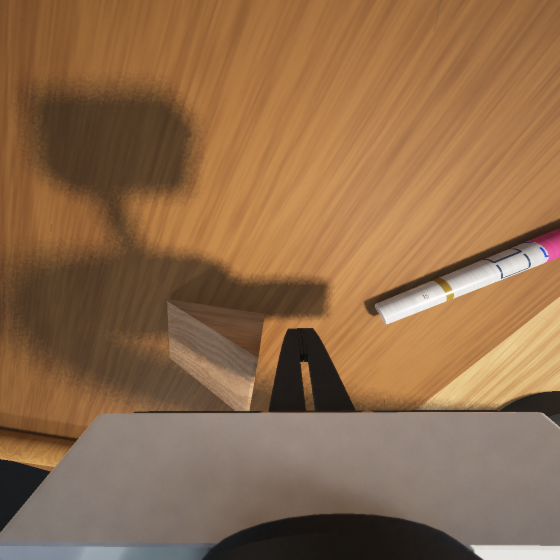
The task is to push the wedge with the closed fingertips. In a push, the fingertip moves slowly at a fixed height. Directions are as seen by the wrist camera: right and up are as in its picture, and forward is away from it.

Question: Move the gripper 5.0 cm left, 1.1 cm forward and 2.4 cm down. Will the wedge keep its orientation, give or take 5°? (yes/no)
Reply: no
